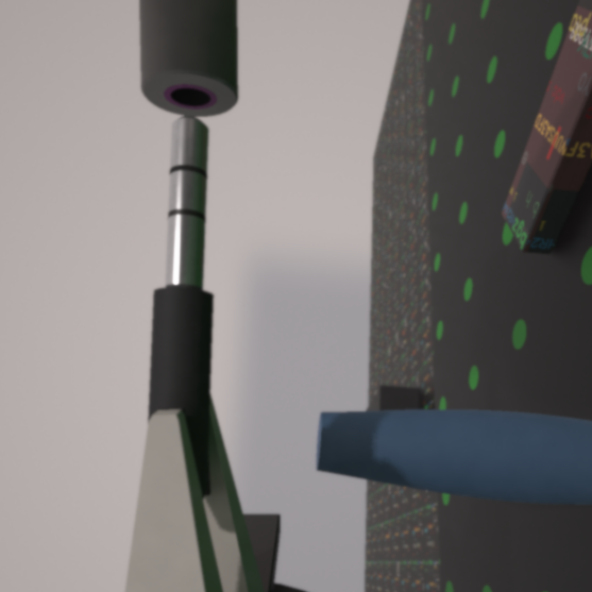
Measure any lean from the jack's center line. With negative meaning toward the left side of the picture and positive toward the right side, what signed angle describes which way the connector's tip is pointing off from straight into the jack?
+3°

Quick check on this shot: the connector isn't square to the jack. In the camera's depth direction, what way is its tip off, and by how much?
Away from the camera, 7°

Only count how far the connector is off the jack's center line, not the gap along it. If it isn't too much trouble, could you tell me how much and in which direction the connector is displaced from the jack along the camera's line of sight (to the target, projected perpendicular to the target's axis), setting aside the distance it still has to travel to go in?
3.7 mm toward the camera

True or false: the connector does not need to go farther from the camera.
False
